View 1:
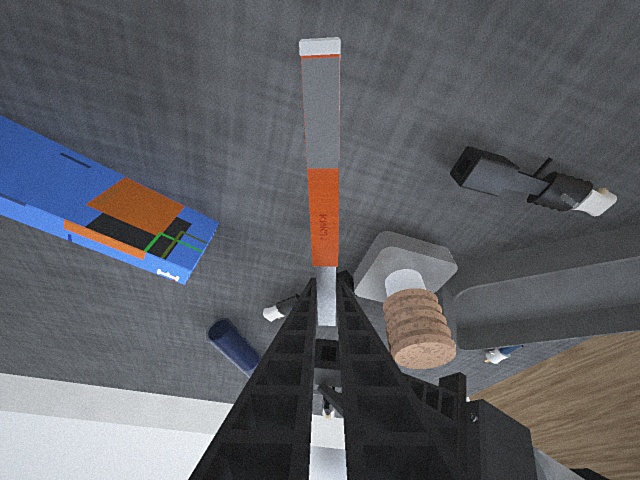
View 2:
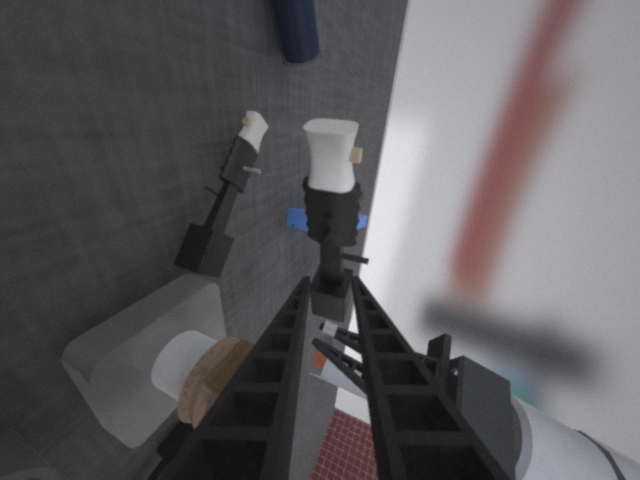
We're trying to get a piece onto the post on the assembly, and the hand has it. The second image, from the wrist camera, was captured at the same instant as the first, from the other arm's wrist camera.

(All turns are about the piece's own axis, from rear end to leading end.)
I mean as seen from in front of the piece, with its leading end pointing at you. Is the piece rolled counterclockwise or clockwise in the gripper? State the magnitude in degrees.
counterclockwise, 18 degrees
